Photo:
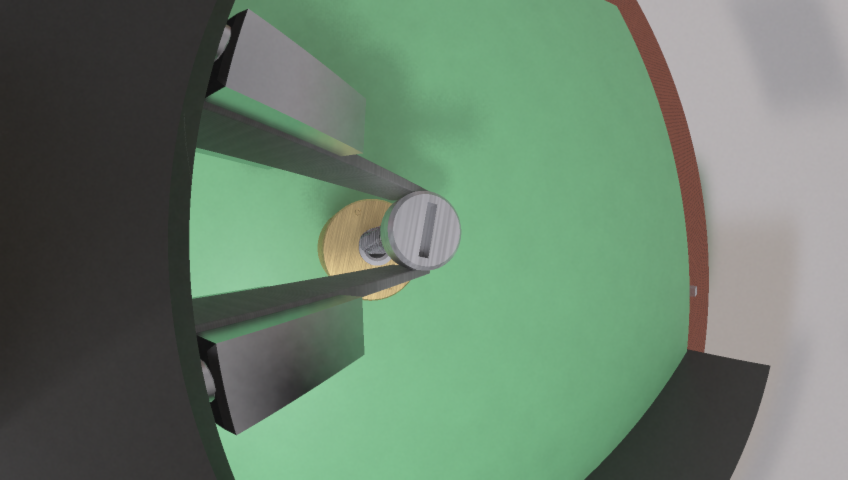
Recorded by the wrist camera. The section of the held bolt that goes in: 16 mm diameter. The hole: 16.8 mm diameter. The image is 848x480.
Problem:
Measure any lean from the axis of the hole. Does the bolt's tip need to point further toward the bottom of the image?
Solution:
No
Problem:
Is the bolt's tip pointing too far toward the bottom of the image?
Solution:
Yes
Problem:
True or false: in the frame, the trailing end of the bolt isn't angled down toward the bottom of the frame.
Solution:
True
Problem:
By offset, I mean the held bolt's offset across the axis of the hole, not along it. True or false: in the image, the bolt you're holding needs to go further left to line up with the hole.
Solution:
False
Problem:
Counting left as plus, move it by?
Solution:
-7.5 mm
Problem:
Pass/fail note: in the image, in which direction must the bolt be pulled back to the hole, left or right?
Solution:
Right
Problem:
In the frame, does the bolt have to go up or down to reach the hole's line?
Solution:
It has to go down in the frame.
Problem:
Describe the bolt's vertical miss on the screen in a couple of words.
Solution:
Too far up
